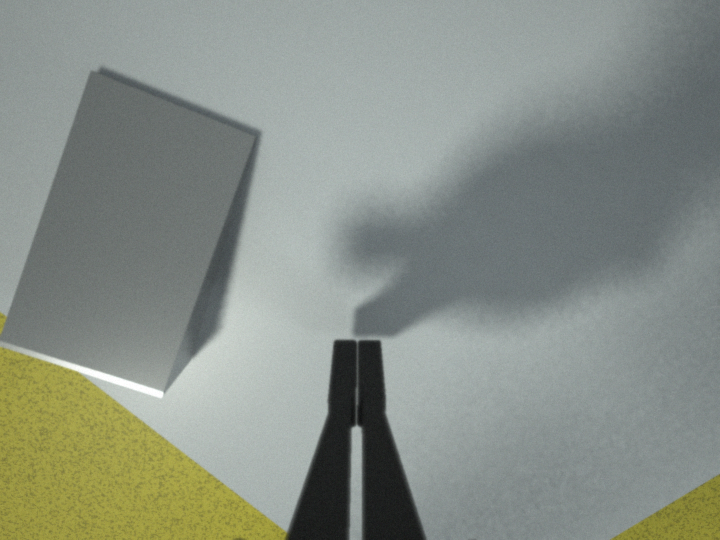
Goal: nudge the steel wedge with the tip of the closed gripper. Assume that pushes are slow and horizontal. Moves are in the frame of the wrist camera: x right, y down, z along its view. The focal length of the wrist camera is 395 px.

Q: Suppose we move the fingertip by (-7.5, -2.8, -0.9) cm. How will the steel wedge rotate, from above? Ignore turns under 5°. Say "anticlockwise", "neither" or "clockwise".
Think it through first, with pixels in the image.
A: The push goes from (357, 352) to (126, 273).
In the image, it goes mostly left.
The center of mass is at (129, 267). Projected to the push's height, it's at (123, 270).
The push's line passes through the center of mass.
Pushing left, through the center of mass, slides it with almost no turn.
Answer: neither

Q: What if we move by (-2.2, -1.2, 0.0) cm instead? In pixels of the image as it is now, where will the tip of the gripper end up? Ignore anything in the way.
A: (293, 318)
